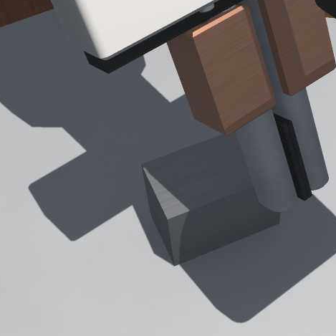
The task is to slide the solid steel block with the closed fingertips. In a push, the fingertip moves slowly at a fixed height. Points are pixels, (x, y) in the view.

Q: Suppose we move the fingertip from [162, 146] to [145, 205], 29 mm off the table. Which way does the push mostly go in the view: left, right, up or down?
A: down

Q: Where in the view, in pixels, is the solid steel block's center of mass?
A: [213, 195]

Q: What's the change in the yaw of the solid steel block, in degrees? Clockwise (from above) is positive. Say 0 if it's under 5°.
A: -30
